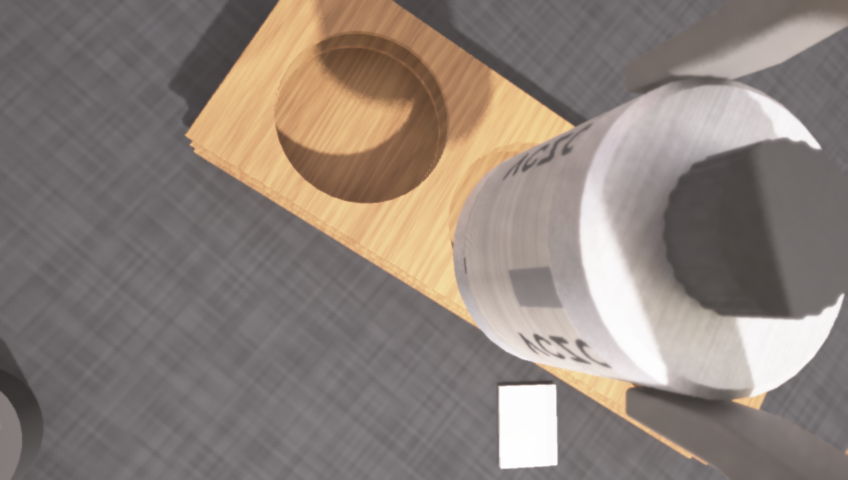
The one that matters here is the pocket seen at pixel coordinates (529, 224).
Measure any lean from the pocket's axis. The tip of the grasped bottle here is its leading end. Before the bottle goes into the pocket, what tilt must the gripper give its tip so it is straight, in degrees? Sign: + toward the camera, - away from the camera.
-4°
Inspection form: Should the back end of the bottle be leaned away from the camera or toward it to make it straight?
The back end should be leaned 4° toward the camera.
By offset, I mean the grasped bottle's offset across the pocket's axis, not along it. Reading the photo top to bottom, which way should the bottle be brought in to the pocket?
Toward the top
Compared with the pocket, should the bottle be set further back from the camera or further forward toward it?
Further back
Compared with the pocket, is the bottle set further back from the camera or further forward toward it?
Further forward
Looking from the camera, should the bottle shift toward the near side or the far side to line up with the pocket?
Far side
